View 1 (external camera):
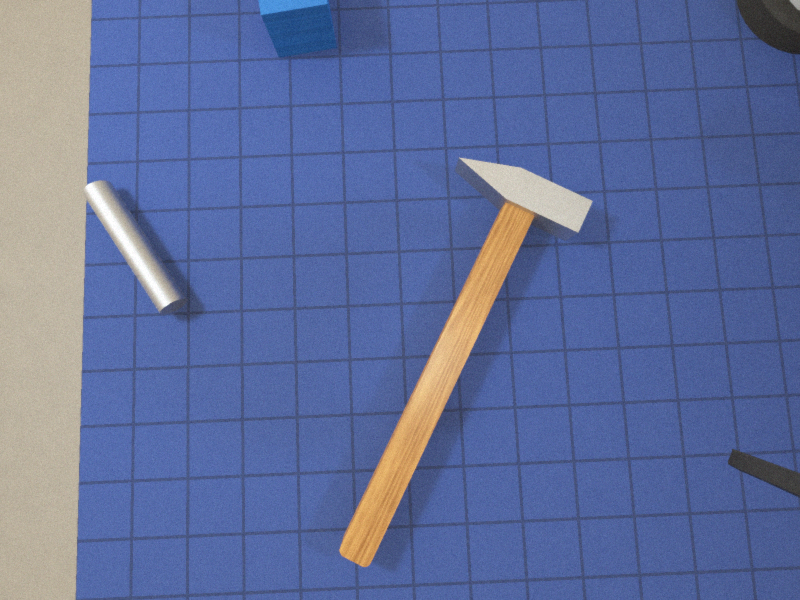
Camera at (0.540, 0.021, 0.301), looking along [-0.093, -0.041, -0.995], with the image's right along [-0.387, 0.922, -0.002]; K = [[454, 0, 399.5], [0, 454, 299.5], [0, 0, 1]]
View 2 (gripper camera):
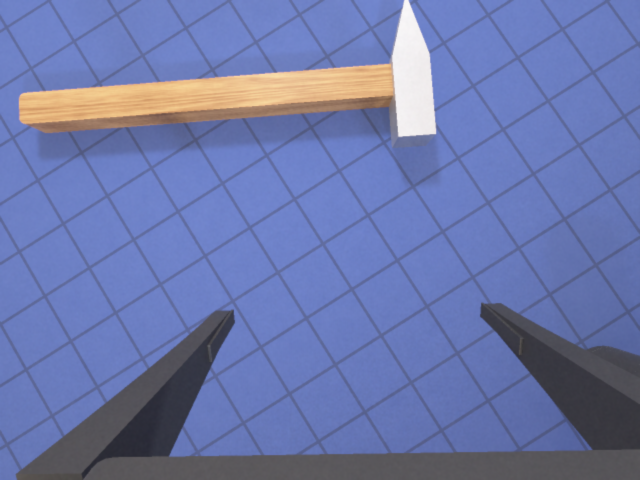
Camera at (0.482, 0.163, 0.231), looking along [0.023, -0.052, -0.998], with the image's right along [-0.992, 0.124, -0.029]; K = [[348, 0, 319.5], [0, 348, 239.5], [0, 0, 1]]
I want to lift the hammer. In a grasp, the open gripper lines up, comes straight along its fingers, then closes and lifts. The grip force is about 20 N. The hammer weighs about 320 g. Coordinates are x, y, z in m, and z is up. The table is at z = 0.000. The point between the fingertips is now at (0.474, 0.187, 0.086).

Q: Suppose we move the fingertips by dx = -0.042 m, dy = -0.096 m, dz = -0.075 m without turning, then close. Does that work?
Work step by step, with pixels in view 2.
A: Open fingertips: (314, 139) and (472, 132)
Their height above the table: 0.010 m
Way in: clear.
The fingers overlap it by 0.013 m from their tips.
Width at the pads: 0.022 m
Once gripped, the pads press on it head-on.
Weight: about 320 g
Center of mass: (377, 89)
The pads can hold that.
Answer: Yes.

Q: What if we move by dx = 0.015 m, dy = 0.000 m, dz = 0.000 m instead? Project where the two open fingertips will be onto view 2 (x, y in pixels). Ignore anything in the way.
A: (198, 320) and (442, 314)

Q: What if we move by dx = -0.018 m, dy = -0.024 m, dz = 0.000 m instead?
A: (269, 252) and (514, 244)
